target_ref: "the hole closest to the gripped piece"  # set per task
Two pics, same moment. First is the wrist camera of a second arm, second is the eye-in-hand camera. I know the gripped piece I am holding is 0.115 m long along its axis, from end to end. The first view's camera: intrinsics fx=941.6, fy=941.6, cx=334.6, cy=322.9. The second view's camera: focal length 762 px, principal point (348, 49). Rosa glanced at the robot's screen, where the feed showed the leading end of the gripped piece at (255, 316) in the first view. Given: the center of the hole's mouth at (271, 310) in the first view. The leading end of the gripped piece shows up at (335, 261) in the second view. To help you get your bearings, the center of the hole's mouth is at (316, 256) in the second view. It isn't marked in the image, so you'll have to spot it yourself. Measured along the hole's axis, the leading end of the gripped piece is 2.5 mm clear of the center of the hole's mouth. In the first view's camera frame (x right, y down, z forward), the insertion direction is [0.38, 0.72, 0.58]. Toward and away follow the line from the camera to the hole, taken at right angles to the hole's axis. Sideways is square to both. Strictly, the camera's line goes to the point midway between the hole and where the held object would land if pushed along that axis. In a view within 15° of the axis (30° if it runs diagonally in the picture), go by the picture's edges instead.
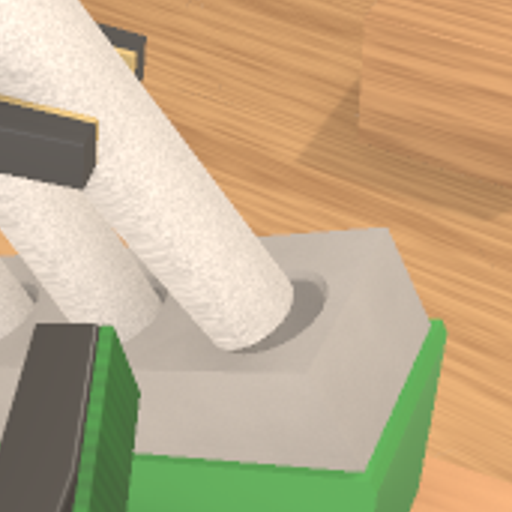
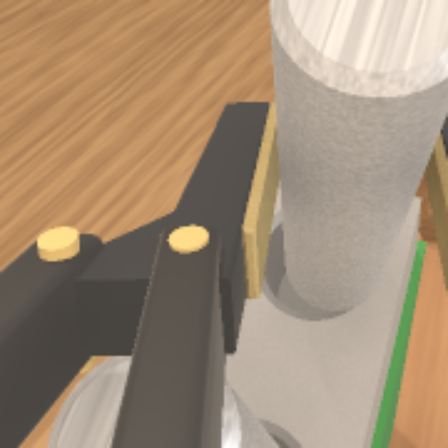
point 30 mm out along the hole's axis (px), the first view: (217, 216)
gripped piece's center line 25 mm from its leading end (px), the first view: (199, 247)
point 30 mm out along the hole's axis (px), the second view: (306, 207)
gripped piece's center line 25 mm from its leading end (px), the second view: (339, 230)
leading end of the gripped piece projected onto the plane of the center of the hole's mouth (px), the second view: (335, 264)
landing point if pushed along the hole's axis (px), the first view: (259, 323)

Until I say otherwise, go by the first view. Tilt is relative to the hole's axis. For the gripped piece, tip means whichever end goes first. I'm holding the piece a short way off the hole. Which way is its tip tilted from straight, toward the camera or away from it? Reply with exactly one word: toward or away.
away

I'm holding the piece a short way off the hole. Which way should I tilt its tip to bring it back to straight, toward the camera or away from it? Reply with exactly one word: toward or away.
toward

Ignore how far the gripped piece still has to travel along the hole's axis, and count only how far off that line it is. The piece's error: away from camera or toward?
Toward the camera.

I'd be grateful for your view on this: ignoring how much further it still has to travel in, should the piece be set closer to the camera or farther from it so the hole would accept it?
farther

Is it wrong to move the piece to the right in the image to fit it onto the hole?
No

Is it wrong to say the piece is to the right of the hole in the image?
Yes

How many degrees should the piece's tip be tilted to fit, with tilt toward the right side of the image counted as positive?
-7°

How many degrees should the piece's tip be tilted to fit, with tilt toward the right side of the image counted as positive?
-7°
